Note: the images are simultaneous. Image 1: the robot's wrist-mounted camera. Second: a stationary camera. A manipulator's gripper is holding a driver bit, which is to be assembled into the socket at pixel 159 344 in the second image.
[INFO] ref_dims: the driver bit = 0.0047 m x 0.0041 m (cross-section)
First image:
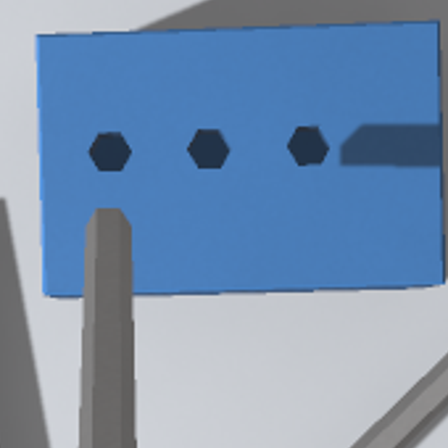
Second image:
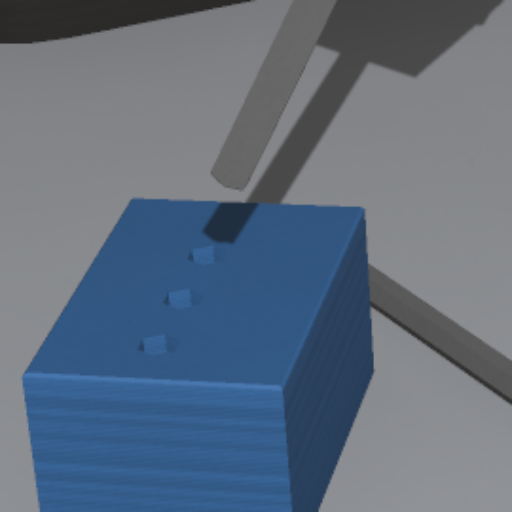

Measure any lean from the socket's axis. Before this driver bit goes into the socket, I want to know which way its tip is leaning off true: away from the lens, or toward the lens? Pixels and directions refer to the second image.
Away from the lens
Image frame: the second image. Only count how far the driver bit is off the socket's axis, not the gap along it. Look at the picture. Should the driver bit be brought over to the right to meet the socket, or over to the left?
left
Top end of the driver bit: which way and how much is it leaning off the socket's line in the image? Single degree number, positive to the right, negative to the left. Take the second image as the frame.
27°
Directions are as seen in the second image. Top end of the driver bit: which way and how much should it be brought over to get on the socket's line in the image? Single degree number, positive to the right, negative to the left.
-27°
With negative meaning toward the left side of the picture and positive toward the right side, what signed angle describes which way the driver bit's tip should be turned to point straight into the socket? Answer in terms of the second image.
+27°
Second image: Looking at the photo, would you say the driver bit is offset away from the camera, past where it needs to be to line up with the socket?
No
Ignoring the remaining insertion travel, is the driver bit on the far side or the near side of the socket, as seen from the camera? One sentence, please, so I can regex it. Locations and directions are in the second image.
It is on the near side.
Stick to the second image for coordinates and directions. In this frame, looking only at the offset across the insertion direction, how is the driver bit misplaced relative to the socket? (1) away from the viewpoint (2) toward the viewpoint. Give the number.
2
